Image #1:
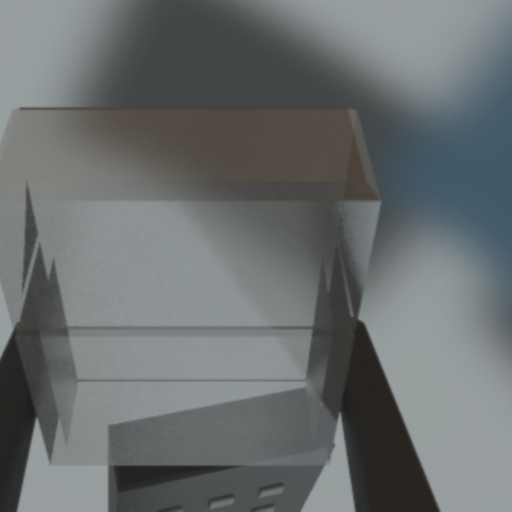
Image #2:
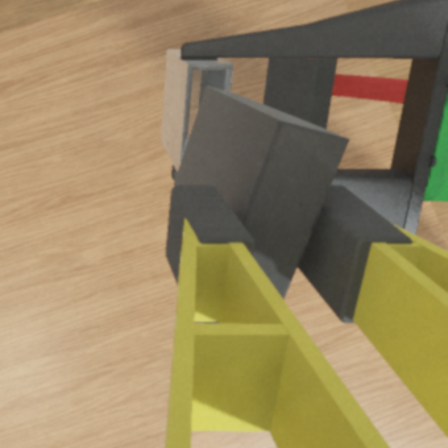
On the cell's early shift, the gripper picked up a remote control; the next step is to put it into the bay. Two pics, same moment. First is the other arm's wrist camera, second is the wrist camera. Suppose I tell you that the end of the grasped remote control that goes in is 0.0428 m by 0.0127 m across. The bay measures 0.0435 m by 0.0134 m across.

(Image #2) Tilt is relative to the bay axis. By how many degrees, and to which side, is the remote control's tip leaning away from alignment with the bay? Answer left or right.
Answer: 6 degrees, right
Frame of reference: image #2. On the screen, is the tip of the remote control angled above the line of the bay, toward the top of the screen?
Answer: No
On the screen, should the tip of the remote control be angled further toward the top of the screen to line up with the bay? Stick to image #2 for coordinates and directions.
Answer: Yes
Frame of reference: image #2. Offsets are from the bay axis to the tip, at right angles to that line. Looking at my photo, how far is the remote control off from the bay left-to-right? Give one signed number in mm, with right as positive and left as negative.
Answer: -1.6 mm
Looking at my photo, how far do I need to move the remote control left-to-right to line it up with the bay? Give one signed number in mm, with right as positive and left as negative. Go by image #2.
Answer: +1.6 mm
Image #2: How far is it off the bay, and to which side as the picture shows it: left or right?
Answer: 1.6 mm to the left
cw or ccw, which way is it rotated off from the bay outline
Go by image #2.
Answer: cw
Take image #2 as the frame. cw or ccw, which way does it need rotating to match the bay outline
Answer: ccw
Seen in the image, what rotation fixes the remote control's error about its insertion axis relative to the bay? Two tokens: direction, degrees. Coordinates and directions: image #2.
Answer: anticlockwise 14
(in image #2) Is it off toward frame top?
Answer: No
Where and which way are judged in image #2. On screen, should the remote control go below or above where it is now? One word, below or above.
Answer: above
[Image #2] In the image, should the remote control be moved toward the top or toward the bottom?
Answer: Top
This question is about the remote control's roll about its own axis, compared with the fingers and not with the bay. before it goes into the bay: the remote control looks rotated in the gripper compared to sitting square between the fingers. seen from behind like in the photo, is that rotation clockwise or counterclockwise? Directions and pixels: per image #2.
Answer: clockwise
